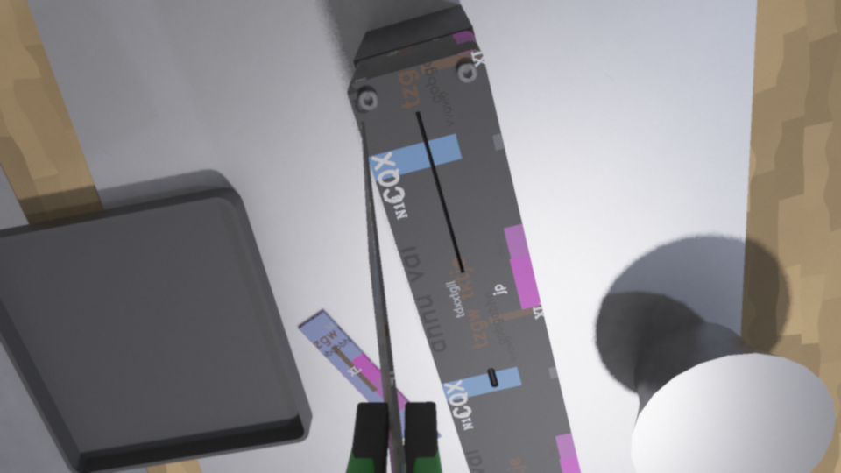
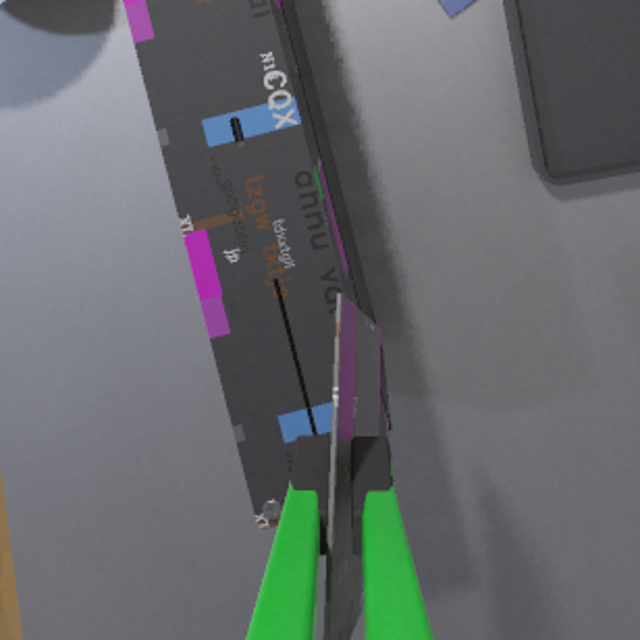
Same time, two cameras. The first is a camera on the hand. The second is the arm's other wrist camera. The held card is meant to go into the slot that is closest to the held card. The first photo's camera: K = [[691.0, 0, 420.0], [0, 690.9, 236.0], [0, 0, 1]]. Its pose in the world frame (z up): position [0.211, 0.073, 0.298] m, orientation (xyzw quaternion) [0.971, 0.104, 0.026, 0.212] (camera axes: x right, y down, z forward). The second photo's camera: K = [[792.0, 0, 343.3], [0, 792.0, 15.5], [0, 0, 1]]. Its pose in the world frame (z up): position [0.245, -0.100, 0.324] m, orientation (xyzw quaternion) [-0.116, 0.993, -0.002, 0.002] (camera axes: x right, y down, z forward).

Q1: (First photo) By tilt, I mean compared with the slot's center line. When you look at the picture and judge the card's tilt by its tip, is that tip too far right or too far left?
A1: The tip is too far left.
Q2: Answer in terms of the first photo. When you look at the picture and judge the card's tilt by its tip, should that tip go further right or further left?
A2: The tip should go further right.
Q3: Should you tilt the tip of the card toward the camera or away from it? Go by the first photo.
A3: away
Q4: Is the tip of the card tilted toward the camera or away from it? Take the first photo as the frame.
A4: toward
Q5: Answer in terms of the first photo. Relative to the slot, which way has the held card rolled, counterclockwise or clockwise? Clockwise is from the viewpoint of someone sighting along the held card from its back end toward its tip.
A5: Clockwise
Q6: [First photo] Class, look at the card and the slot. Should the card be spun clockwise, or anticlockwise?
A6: anticlockwise
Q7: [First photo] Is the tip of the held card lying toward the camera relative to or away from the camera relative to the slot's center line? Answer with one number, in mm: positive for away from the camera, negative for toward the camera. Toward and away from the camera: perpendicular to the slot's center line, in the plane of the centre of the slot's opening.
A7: -7.1
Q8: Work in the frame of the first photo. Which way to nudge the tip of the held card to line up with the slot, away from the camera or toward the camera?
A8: Away
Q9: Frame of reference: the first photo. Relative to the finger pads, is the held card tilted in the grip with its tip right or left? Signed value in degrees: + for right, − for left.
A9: -7
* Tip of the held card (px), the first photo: (366, 197)
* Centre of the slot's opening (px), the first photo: (441, 196)
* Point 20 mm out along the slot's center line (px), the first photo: (443, 222)
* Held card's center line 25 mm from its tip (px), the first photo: (374, 270)
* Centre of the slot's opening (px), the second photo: (299, 373)
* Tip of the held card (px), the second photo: (377, 443)
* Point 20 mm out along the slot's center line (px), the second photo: (294, 408)
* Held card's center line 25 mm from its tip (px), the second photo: (368, 449)
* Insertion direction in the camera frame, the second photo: [0.00, 0.00, 1.00]
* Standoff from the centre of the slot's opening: 21.2 mm
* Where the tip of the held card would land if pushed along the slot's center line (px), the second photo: (374, 403)
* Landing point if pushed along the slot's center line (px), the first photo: (371, 171)
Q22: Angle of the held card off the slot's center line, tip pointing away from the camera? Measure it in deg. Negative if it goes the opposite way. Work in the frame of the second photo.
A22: 25
